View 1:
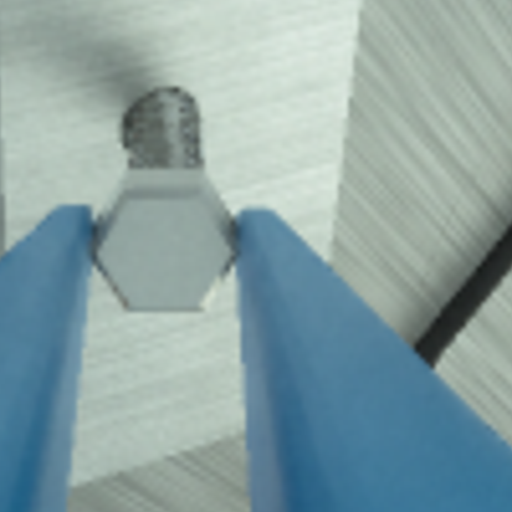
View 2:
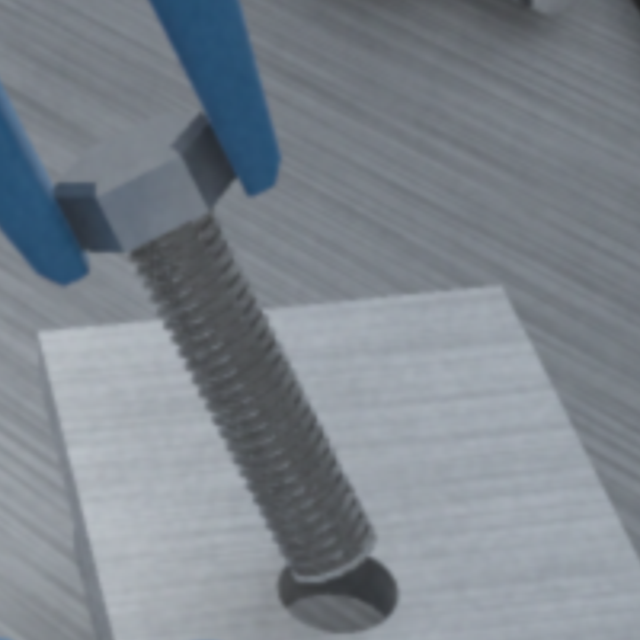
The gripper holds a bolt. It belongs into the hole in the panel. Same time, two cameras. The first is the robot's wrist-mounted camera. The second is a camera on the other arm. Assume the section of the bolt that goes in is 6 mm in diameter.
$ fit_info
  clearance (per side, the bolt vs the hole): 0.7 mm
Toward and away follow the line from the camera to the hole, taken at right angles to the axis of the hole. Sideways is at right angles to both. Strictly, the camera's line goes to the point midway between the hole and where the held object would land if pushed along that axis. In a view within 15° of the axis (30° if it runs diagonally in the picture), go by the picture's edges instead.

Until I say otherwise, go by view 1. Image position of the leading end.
(167, 122)

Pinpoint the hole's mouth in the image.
(158, 122)

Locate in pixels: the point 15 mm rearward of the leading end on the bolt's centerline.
(165, 182)

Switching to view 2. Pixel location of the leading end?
(335, 557)

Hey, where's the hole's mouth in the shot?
(337, 589)

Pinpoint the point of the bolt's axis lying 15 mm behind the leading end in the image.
(231, 351)

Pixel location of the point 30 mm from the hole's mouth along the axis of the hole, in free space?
(373, 193)

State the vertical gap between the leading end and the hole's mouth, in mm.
1.6 mm

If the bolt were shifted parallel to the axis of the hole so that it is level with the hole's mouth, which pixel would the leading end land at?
(333, 575)

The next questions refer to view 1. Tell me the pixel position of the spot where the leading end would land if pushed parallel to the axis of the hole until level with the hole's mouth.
(159, 111)

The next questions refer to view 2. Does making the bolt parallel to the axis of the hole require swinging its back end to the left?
No

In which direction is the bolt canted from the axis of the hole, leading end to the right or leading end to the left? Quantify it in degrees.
Right, 29 deg

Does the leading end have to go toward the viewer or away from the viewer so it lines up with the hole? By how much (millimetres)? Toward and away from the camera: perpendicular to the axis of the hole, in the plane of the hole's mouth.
Toward, 1.2 mm

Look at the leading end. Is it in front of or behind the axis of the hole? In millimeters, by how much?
Behind, 1.2 mm

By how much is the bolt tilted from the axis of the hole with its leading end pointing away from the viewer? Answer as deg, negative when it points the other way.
-15

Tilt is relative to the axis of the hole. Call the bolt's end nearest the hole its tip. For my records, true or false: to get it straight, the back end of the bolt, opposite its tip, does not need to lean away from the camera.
True
